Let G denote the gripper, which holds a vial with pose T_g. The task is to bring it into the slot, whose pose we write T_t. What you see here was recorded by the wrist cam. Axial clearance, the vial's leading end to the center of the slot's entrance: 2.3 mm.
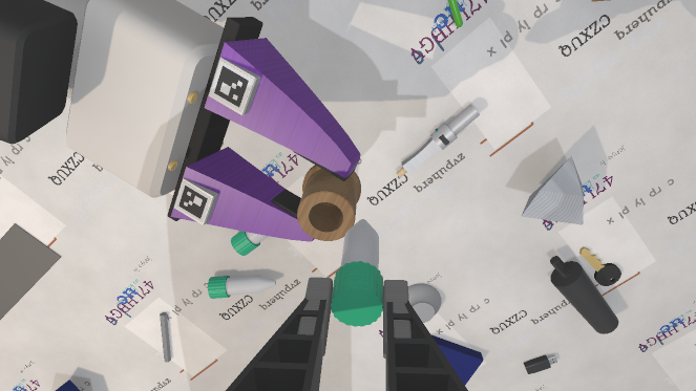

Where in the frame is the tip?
(363, 222)

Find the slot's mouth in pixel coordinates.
(326, 217)

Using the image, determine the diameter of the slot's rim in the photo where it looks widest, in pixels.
35

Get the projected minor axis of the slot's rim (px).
29

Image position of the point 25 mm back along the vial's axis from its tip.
(360, 259)

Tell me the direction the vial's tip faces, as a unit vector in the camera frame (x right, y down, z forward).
[0.04, -0.52, 0.85]

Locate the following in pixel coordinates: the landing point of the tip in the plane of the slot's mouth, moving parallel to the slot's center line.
(363, 219)

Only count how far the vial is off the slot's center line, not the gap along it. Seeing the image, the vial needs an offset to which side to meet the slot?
The left

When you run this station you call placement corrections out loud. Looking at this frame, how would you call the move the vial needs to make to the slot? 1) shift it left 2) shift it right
1

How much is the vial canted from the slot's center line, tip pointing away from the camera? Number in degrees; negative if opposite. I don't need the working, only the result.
-1.4

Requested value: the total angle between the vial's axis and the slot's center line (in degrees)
1.4
